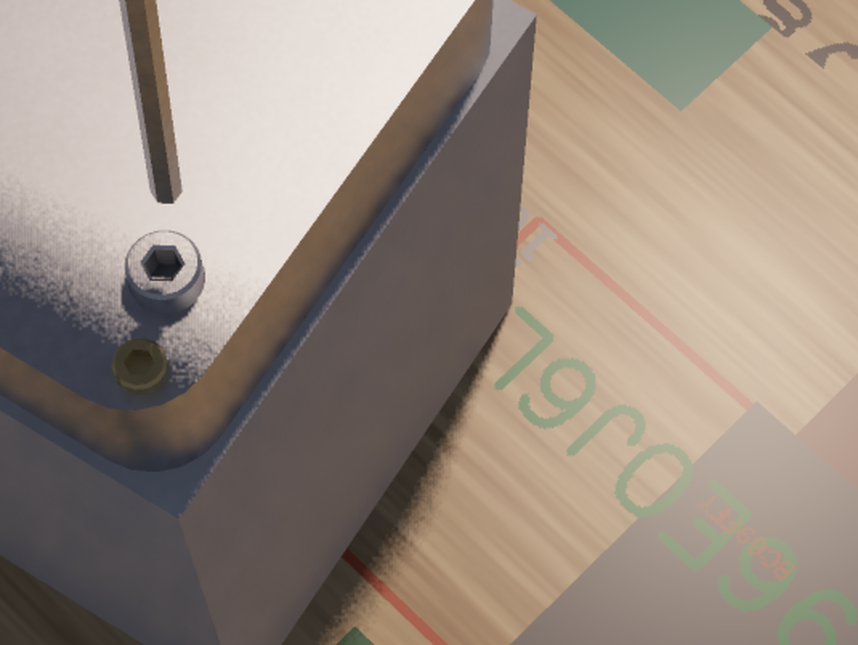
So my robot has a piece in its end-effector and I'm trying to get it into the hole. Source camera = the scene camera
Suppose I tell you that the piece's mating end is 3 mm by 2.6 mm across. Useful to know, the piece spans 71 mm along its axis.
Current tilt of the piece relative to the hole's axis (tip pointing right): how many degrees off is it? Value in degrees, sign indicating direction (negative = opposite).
-3
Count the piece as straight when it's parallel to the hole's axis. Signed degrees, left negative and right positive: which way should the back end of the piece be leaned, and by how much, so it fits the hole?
-3°
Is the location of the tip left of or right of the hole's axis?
right
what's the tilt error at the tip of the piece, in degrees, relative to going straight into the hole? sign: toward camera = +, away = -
+4°
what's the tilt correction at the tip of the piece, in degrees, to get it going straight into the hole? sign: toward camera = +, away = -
-4°
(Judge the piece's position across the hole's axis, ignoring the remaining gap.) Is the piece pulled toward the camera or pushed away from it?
pushed
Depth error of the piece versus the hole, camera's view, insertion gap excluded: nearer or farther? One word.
farther
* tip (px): [166, 192]
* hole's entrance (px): [162, 262]
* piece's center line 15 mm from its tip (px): [152, 99]
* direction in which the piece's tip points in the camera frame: [-0.05, 0.43, 0.90]
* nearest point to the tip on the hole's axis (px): [148, 208]
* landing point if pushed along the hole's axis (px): [179, 247]
